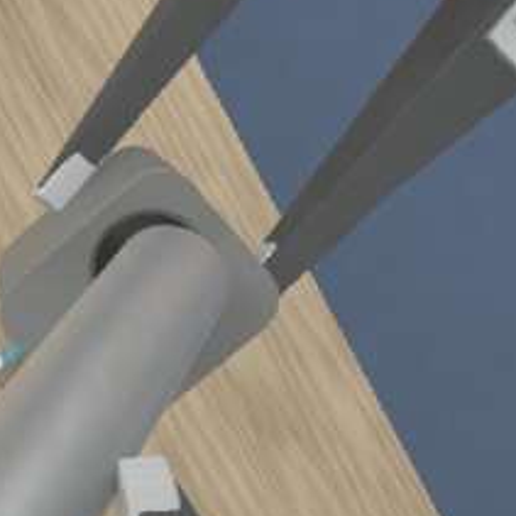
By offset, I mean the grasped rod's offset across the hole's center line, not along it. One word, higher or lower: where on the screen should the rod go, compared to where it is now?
lower

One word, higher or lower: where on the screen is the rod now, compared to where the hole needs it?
higher

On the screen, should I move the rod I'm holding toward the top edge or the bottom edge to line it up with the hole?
bottom

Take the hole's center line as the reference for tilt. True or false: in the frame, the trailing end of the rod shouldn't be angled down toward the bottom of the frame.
True

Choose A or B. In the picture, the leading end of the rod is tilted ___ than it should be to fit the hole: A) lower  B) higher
B

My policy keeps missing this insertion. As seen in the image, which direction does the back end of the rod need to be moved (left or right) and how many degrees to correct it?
Right, 26.9 degrees

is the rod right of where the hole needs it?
yes

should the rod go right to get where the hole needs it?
no
